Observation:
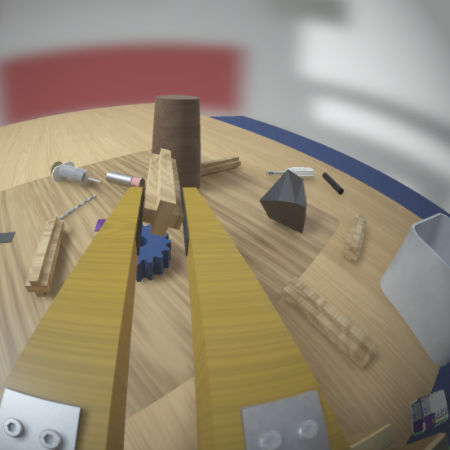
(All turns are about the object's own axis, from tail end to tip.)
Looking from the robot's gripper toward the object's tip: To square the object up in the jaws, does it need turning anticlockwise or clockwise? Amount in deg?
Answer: 14.8 deg anticlockwise
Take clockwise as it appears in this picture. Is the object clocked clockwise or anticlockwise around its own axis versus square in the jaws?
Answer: clockwise
